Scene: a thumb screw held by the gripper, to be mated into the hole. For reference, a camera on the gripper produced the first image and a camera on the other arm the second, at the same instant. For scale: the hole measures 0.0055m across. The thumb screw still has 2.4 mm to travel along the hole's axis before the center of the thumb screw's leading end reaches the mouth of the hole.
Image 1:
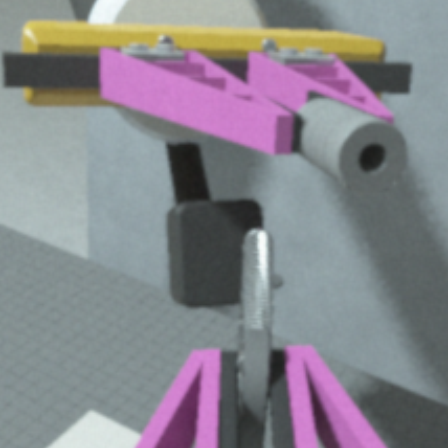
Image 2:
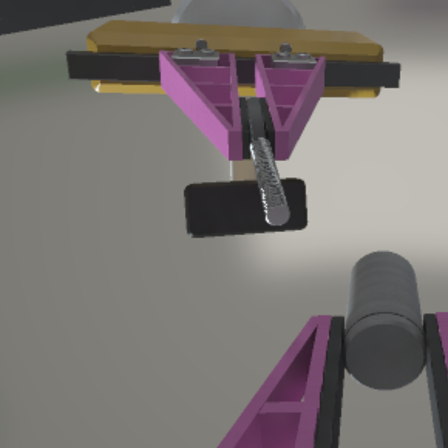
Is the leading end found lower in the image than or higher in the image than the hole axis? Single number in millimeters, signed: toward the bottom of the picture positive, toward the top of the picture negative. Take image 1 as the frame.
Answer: +12.7
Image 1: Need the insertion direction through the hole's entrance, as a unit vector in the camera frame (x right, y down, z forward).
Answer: [-0.25, -0.27, 0.93]
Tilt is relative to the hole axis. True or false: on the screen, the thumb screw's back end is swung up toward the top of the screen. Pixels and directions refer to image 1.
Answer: False
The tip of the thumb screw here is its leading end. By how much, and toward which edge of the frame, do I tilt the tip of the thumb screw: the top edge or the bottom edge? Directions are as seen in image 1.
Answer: 12° toward the bottom edge
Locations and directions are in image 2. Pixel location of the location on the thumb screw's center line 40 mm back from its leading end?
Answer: (256, 133)
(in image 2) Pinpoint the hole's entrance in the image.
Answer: (382, 280)
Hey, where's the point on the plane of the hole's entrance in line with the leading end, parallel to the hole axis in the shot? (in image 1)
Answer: (255, 236)
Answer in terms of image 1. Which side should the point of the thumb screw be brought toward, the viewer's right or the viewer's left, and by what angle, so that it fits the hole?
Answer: The viewer's left, 16°
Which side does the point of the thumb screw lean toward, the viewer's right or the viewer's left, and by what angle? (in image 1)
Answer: The viewer's right, 16°
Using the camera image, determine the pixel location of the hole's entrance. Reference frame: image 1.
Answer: (372, 158)
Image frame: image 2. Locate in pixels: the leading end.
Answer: (278, 216)
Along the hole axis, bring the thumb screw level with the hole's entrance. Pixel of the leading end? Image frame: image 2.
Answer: (276, 220)
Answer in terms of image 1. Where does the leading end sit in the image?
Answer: (259, 241)
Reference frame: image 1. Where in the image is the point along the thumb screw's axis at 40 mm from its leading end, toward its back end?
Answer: (253, 406)
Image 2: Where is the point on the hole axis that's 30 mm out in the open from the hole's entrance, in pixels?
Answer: (381, 225)
